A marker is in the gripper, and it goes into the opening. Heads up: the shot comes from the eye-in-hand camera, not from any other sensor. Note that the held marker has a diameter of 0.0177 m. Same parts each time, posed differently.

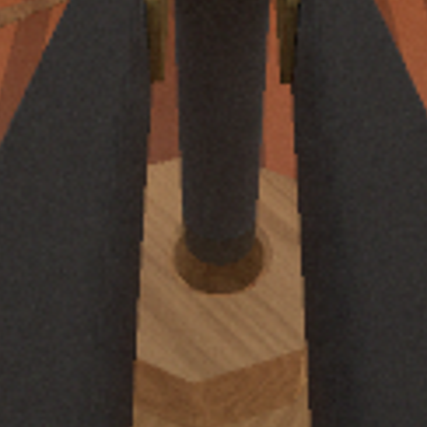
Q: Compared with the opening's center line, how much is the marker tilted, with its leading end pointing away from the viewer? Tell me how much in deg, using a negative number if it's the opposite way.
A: 0
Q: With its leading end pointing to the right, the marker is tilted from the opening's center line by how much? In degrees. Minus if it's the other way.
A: 0
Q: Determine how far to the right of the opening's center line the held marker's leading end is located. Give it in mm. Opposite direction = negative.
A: 0
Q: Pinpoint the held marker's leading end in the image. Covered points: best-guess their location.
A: (219, 237)

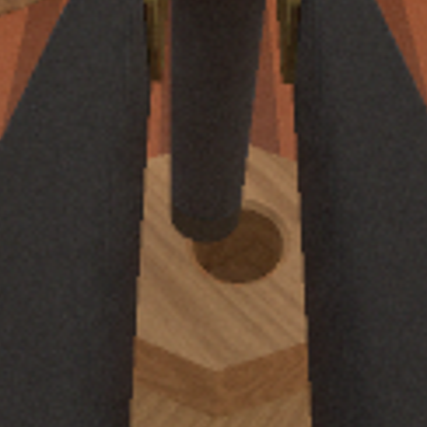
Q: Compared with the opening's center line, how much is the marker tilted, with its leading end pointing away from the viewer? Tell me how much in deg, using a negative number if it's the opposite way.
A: +2
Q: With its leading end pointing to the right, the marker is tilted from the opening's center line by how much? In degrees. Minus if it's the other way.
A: -2
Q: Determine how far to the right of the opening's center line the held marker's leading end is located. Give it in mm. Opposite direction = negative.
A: -9
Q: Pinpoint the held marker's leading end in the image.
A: (204, 214)

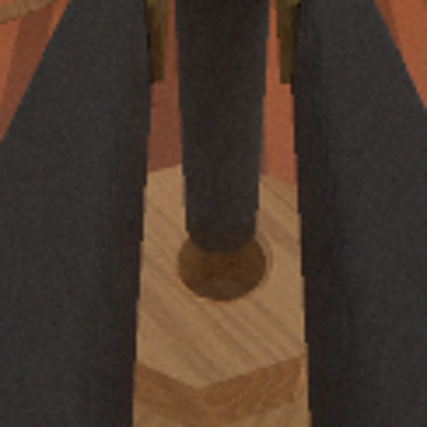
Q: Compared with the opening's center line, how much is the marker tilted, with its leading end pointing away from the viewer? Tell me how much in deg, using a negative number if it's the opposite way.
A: 0
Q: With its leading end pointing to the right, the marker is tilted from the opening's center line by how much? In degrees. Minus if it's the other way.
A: 0
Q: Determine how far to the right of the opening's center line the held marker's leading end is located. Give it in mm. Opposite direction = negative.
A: 0
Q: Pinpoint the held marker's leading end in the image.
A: (221, 226)

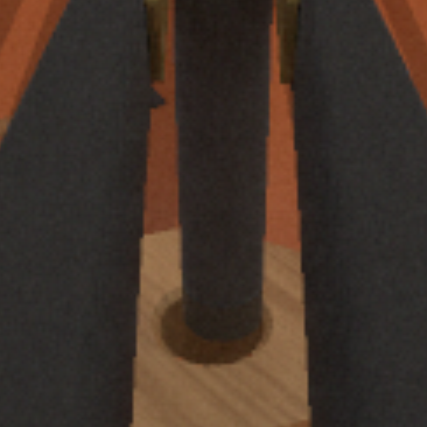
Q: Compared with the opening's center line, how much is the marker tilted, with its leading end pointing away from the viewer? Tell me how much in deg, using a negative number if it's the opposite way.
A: 0
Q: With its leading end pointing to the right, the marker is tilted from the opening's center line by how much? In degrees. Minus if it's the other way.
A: 0
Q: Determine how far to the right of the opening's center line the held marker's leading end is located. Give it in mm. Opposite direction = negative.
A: +2
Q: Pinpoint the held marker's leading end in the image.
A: (222, 316)

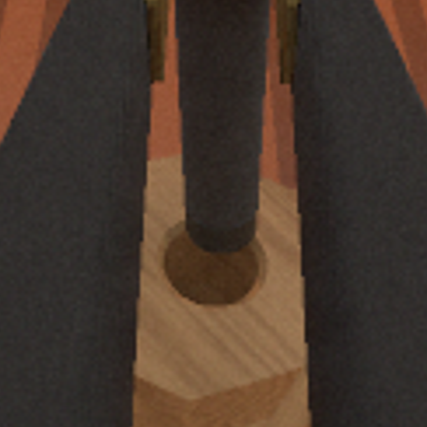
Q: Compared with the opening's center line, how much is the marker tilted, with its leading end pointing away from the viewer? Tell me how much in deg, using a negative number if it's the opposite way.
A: +3
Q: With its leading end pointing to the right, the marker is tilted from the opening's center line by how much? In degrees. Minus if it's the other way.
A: +8
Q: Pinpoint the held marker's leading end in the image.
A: (221, 226)

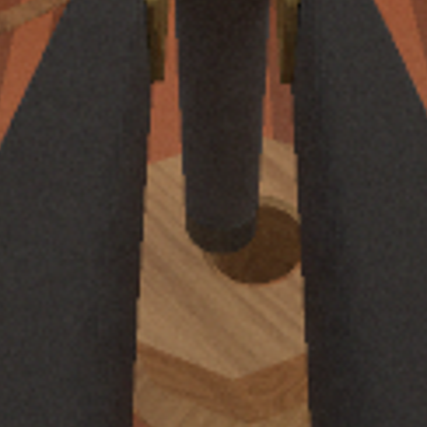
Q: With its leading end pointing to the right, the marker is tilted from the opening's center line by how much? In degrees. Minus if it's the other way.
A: -7
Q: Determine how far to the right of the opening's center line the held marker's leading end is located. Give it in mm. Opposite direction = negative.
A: -8
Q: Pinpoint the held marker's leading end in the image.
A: (221, 226)

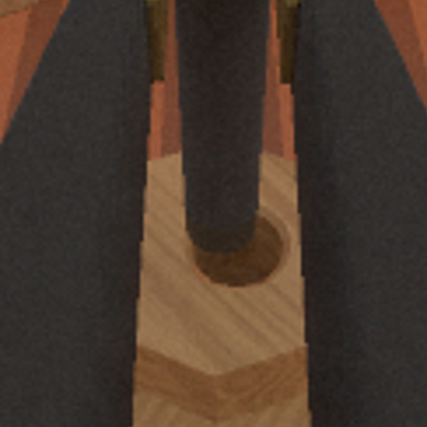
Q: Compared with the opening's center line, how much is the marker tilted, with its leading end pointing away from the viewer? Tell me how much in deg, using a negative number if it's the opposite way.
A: 0
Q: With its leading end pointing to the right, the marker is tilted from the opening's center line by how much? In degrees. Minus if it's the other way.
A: -1
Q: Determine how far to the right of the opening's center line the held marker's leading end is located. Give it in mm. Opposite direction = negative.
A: -4
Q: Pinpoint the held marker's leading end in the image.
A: (221, 226)

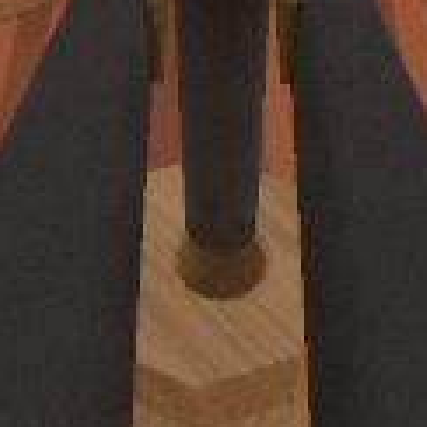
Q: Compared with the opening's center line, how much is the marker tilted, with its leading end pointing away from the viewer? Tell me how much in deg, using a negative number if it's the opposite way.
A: 0
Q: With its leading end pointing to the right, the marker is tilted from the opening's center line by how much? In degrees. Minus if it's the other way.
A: 0
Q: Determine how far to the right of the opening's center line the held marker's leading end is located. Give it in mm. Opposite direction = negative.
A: 0
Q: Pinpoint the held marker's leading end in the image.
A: (221, 226)
